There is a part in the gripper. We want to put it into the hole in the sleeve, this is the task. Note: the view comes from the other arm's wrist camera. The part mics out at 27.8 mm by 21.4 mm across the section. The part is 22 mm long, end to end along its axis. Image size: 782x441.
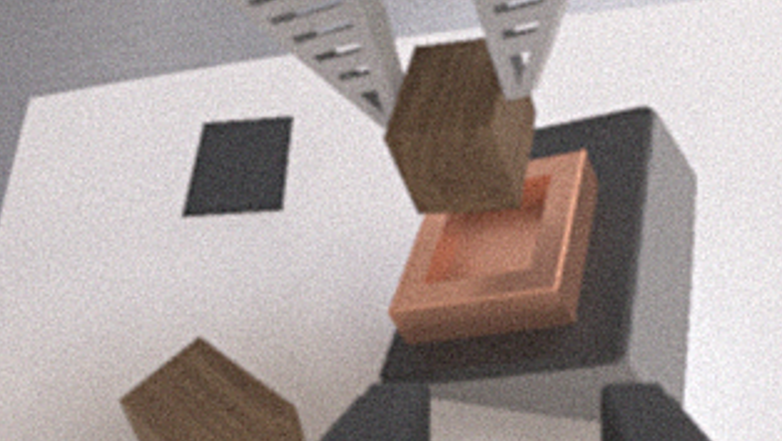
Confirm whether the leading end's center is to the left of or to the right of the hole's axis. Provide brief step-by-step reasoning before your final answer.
Leading end at [479, 163], hole at [489, 227]
Gap along the axis ≈ 15.3 mm
Pushed straight in, it lands at [506, 217]
Its miss has a component of 19.4 px to the right
Scale that way ≈ 4.62 px/mm
Offset = 19.4 / 4.62 = 4.2 mm
=> right

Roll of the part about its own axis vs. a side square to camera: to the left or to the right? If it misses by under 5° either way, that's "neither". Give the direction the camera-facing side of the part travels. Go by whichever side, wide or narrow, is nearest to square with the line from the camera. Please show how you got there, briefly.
Across its leading end, its midline runs from [431, 167] to [529, 159]
Square to the camera, that would run from [431, 181] to [527, 145]
So it's rolled about 24° to the left
=> left

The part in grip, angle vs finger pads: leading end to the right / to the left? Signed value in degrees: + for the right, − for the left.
-8

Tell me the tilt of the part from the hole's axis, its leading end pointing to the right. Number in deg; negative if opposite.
-4

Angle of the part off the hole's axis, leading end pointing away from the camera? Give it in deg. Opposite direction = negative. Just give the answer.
11

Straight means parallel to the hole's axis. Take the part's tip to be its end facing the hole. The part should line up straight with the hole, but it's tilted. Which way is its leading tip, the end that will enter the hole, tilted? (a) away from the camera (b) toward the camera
a

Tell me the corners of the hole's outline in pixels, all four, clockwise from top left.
[455, 192], [552, 173], [529, 268], [422, 285]

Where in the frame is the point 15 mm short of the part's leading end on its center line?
[459, 110]

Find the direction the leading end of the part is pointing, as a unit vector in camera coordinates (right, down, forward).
[0.24, 0.70, 0.67]

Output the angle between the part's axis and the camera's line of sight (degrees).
49°
